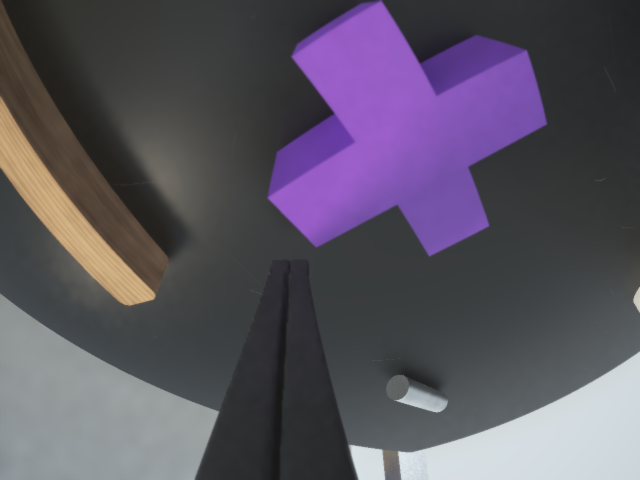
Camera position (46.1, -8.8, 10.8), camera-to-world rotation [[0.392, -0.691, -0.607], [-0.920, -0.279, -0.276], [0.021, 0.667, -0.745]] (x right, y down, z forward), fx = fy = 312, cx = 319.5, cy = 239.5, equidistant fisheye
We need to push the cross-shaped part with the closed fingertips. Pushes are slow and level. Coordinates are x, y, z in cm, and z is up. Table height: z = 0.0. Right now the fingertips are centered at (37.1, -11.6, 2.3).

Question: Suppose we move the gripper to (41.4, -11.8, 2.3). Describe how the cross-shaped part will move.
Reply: It slides, and turns clockwise by about 15° (seen from above).

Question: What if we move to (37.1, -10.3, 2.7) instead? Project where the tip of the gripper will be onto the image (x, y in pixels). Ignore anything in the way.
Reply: (259, 274)

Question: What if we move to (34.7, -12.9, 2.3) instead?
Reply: (301, 312)

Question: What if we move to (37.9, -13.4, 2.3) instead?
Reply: (341, 272)

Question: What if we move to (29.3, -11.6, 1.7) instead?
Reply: (249, 345)

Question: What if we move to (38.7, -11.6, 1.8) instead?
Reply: (306, 238)

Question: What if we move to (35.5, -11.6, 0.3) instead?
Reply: (282, 264)
